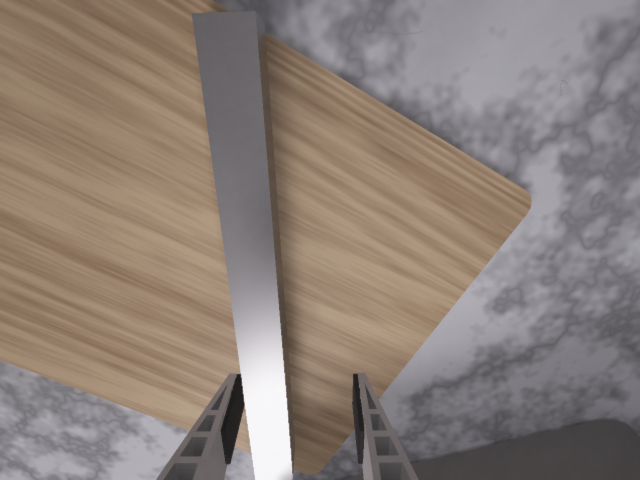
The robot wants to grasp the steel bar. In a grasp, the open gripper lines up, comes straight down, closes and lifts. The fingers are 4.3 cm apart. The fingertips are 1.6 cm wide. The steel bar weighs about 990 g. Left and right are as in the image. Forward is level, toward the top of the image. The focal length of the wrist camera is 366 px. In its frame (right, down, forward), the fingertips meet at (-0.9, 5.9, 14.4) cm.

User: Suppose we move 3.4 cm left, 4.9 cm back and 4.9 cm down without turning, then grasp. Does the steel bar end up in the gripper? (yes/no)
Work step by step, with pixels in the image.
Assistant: Open fingertips: (206, 389) and (282, 389)
Their height above the table: 1.4 cm
Way in: a finger hits the steel bar at (280, 391).
Answer: no

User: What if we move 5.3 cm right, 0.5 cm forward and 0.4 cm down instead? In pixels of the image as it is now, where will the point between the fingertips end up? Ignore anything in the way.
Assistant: (430, 371)

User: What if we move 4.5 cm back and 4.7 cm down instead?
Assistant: (304, 388)

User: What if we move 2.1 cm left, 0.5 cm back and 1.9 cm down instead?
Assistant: (253, 365)

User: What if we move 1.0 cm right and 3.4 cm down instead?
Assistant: (322, 335)

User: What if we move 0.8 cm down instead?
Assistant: (299, 373)
